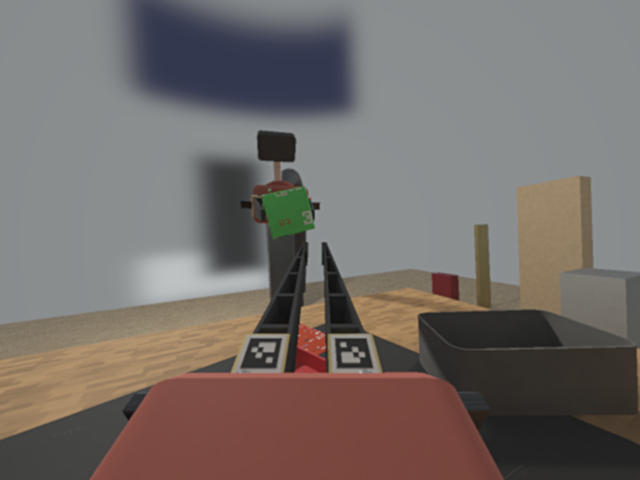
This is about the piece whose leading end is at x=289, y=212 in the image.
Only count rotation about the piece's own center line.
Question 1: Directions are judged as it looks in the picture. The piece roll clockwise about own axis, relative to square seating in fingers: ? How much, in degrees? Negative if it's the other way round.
-14
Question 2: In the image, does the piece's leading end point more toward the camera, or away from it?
toward
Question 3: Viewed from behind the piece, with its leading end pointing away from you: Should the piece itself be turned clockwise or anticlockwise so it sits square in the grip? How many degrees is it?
anticlockwise, 14°
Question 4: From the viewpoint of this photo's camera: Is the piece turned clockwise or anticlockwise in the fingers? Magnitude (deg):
anticlockwise, 14°
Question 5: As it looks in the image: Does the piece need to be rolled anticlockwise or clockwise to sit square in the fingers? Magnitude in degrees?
clockwise, 14°
